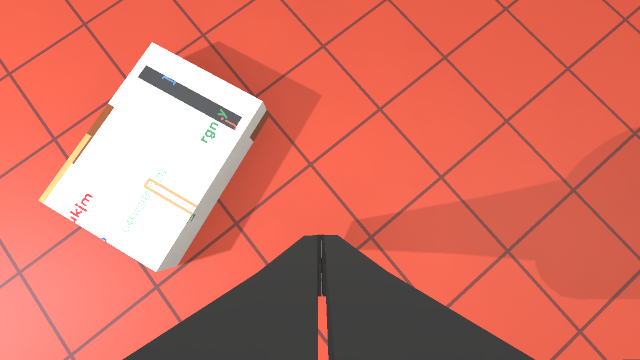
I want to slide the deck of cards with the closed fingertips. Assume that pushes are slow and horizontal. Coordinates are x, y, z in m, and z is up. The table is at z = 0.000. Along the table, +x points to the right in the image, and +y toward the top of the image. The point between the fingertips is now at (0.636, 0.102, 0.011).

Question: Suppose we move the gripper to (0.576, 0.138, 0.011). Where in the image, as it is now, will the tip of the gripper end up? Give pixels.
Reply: (195, 169)

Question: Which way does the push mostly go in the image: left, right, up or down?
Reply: left

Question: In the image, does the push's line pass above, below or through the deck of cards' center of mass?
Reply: Through it

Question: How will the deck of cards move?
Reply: It slides along with almost no turn.
